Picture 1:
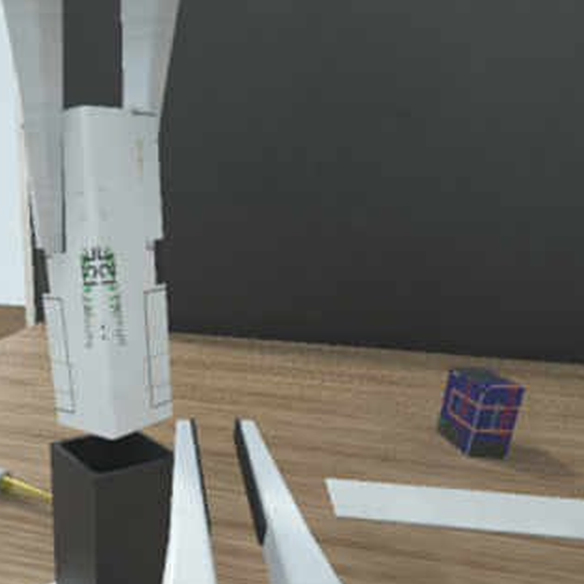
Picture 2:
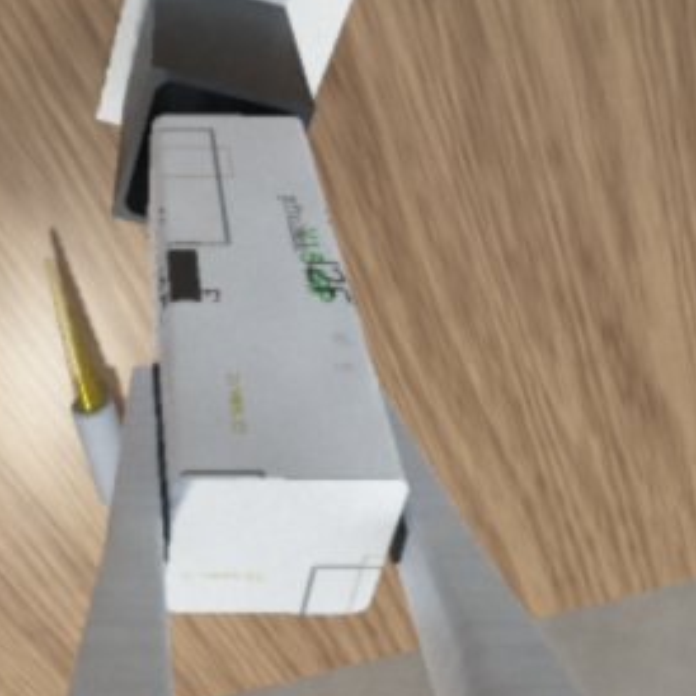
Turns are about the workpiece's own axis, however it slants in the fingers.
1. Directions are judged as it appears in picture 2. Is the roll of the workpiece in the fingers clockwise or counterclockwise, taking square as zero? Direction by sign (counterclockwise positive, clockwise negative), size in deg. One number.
0
